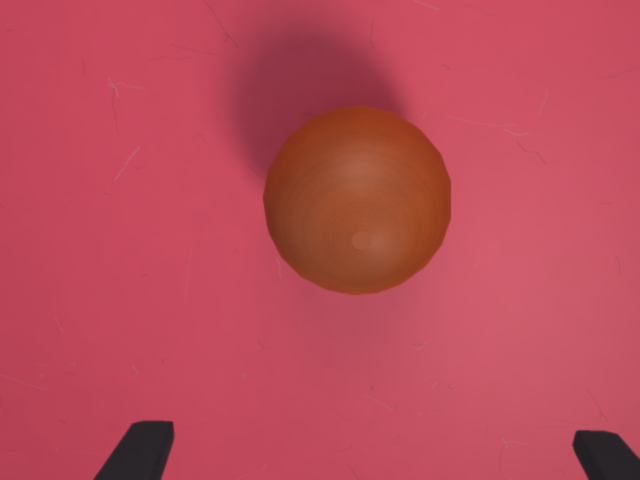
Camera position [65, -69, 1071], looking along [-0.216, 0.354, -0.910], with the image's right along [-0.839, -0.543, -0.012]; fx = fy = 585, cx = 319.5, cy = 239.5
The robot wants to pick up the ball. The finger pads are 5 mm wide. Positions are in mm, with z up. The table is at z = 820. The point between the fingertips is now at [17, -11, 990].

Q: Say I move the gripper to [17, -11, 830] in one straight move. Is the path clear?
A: No

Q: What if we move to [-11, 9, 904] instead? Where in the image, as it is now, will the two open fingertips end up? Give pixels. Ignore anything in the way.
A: [281, 322] and [496, 326]

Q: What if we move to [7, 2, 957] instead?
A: [221, 384] and [518, 391]

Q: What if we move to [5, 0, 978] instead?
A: [214, 447] and [557, 455]

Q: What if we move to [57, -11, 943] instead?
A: [71, 219] and [373, 225]

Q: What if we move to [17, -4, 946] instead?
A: [203, 324] and [489, 331]

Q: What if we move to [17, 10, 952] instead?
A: [171, 378] and [458, 384]
